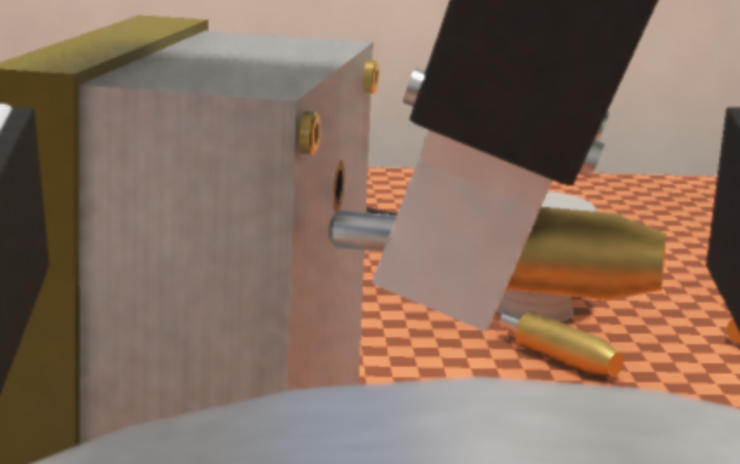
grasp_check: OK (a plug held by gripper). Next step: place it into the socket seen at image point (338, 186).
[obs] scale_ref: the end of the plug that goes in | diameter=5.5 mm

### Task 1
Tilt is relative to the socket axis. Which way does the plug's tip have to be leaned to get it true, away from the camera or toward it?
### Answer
Toward
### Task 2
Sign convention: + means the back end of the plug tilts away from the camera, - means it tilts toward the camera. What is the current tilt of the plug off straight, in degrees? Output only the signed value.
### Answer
-5
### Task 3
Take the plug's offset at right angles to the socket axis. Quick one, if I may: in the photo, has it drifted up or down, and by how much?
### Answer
Down, 6 mm
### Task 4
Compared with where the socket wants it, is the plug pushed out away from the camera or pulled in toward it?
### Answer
Pulled in
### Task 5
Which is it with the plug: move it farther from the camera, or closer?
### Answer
Move it farther from the camera, 22 mm.
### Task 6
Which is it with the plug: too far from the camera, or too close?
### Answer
Too close to the camera, 22 mm.
